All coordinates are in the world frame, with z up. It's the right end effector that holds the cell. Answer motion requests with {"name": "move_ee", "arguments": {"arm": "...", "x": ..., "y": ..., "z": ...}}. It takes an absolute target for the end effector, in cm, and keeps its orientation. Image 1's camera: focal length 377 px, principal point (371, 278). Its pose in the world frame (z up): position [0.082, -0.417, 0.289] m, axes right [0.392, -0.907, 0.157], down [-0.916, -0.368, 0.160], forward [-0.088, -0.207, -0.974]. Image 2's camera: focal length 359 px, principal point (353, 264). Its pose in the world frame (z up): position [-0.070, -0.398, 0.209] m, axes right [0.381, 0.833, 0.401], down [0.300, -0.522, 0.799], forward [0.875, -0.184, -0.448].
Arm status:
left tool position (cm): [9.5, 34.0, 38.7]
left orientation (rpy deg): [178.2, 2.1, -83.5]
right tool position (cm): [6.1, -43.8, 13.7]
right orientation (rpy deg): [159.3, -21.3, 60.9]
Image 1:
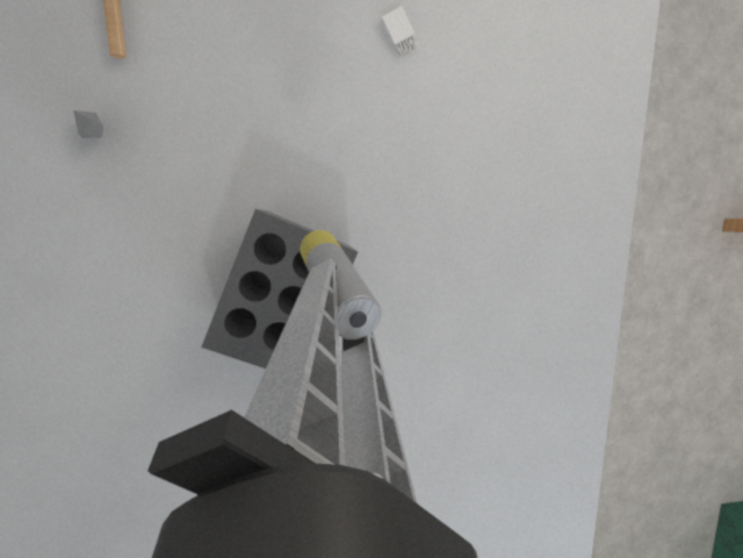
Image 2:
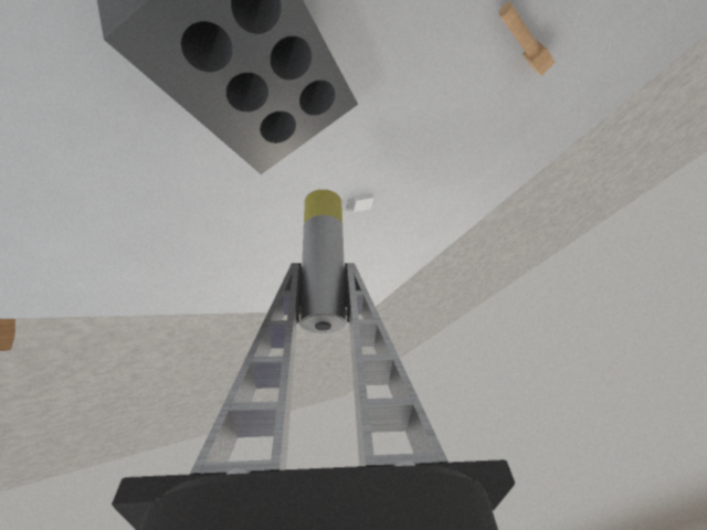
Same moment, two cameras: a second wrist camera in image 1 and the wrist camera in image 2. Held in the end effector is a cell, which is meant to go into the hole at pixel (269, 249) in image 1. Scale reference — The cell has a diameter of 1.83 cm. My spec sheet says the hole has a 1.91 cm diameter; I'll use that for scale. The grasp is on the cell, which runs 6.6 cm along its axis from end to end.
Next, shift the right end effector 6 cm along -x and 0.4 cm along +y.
{"name": "move_ee", "arguments": {"arm": "right", "x": 0.1, "y": -43.4, "z": 13.7}}
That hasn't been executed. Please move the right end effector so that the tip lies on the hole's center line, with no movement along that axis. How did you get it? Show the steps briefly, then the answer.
Now at [6.1, -43.8, 13.7]
Move by [-1.5, 2.4, 0.0]
x: 6.1 - 1.5 = 4.6
y: -43.8 + 2.4 = -41.4
z: 13.7 + 0.0 = 13.7
Answer: {"name": "move_ee", "arguments": {"arm": "right", "x": 4.6, "y": -41.4, "z": 13.7}}
